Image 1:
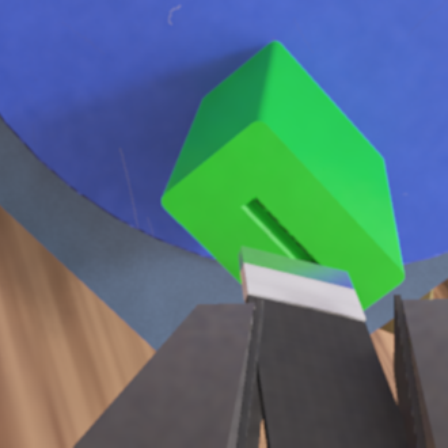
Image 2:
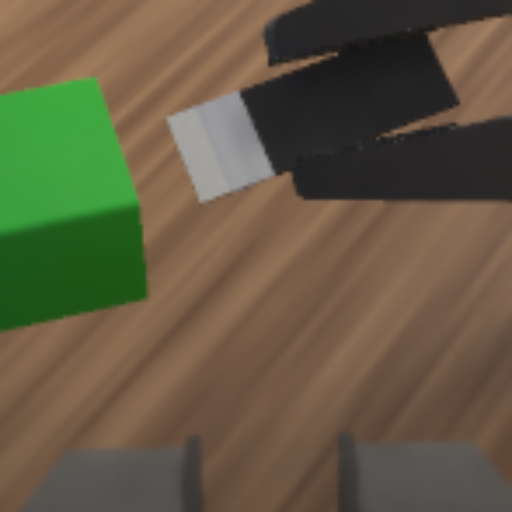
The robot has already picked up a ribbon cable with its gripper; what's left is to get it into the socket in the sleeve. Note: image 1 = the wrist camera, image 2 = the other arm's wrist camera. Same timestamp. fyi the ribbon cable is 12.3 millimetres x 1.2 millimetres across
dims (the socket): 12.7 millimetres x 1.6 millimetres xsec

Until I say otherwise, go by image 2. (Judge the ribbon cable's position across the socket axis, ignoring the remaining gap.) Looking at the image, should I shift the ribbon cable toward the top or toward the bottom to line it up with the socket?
Shift it toward the bottom of the image.
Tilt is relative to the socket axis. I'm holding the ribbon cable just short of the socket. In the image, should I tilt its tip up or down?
Up
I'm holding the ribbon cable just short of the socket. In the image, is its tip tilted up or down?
Down
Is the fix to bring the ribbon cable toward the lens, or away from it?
Away from the lens, 1.4 mm.
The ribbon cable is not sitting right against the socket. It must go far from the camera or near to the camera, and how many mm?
Far from the camera, by 1.4 mm.
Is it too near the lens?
Yes
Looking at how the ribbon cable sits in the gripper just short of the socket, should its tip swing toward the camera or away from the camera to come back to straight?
Its tip should swing 2.3° toward the camera.
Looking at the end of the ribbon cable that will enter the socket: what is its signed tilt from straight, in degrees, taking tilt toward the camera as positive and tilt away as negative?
-2.3°
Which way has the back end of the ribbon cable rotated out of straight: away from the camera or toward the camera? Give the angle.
Toward the camera, 2.3°
